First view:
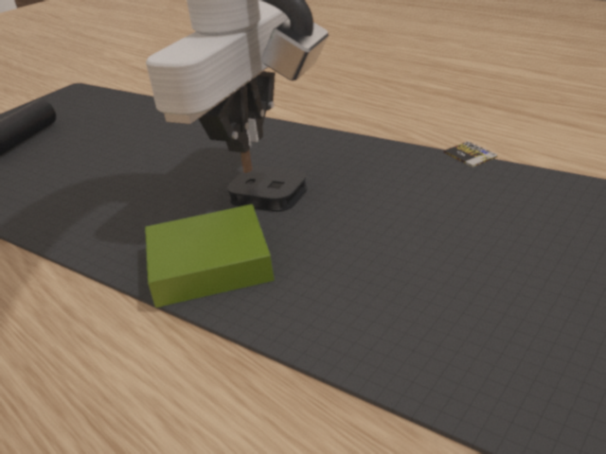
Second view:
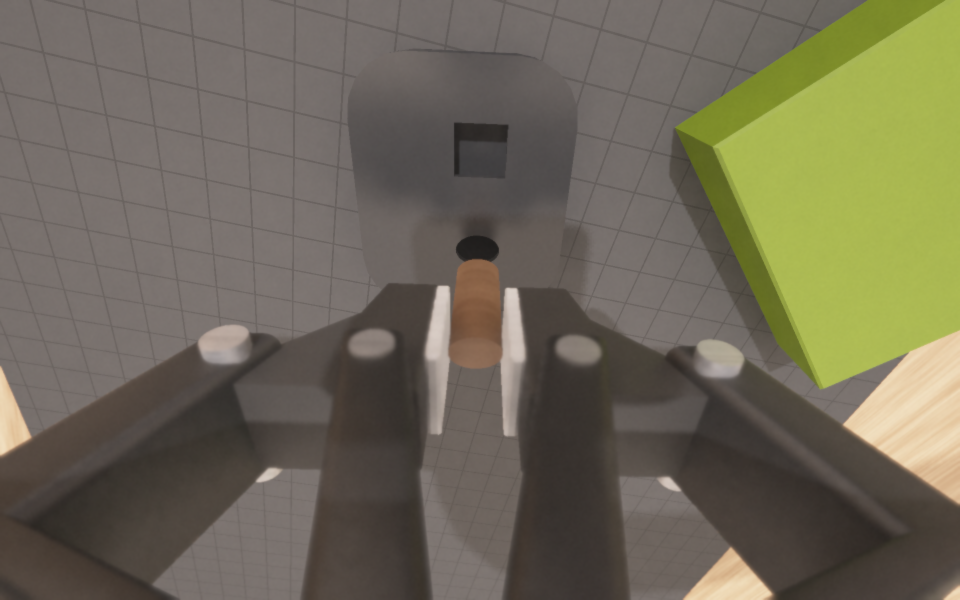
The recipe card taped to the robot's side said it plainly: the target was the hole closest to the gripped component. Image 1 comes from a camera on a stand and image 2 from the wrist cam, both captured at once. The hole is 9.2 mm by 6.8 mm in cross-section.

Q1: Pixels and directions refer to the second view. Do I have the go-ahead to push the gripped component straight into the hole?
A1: Yes. It's lined up and straight, so push it straight in.
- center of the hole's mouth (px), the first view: (250, 181)
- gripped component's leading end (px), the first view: (247, 170)
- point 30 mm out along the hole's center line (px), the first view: (244, 142)
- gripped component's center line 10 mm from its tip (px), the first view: (245, 157)
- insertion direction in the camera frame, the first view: [0.11, 0.83, 0.54]
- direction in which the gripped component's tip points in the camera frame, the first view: [0.10, 0.83, 0.54]
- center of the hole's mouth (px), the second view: (477, 250)
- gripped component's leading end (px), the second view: (478, 272)
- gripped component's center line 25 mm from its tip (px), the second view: (475, 352)
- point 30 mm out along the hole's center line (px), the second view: (474, 334)
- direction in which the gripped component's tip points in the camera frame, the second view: [-0.01, -0.51, 0.86]
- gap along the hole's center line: 9.1 mm
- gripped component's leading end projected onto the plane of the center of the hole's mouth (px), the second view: (478, 252)
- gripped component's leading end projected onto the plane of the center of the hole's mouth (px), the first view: (249, 181)

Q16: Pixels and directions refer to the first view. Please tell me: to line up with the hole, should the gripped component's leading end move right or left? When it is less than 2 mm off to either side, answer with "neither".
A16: neither
